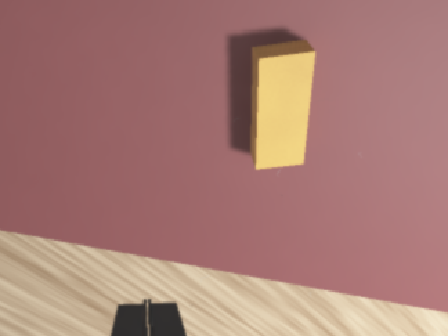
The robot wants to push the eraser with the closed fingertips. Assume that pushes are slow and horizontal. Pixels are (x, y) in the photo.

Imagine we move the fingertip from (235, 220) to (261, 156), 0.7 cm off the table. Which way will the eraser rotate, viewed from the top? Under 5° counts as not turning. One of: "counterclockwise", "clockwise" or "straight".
straight
